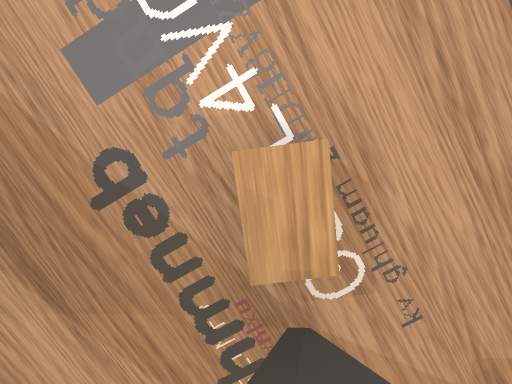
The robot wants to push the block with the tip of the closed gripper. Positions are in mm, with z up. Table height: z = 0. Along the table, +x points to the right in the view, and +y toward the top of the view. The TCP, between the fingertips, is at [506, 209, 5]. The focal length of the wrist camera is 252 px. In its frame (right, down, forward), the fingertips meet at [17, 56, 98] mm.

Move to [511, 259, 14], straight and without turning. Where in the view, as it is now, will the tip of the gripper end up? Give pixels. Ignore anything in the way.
[322, 216]

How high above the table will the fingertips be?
14 mm

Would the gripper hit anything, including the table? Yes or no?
Yes

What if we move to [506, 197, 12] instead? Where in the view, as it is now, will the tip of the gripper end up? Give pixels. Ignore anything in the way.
[300, 376]
